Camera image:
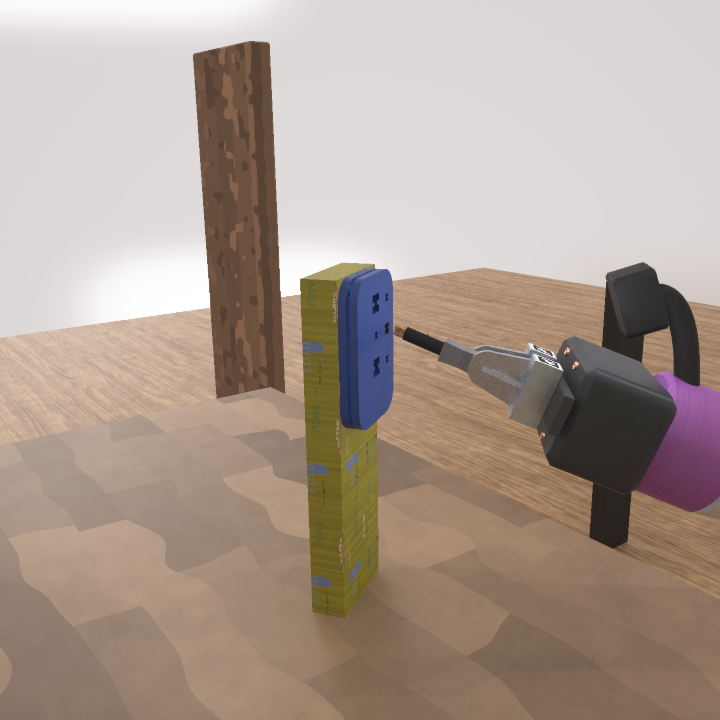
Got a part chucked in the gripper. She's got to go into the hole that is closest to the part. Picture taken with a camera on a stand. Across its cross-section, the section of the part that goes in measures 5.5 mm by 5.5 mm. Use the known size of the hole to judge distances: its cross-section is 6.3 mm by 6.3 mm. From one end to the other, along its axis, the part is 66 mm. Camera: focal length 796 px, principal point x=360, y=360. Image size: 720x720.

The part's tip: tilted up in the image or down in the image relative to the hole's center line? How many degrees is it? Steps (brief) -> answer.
Tip at x=395, y=328
30 mm back along its center line: x=441, y=348
If it were straight, that would be at x=444, y=332
The difference has a component of 16.5 px down in the image
At about 1.7 px/mm, that's 16.5 / 1.7 = 9.7 mm
Its back end leans asin(9.7 / 30) = 19° that way, so its tip points up in the image
Answer: Up, 19 degrees
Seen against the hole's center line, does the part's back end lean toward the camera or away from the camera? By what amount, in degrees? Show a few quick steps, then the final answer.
If it were straight, the part would be seen about 72° from end-on
It's seen about 79° from end-on
Its back end leans 79 - 72 = 7° away from the camera, so its tip points toward the camera
Answer: Away, 7 degrees
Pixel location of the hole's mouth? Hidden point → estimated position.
x=386, y=328
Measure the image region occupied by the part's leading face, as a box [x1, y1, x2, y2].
[392, 323, 397, 333]
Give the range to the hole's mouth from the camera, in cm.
47.4 cm
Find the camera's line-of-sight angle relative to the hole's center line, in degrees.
71 degrees
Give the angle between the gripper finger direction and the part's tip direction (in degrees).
12 degrees
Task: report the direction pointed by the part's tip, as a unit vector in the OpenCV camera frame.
[-0.89, -0.40, 0.22]
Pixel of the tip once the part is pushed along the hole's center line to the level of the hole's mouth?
x=389, y=328
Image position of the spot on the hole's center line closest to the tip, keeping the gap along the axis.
x=393, y=328
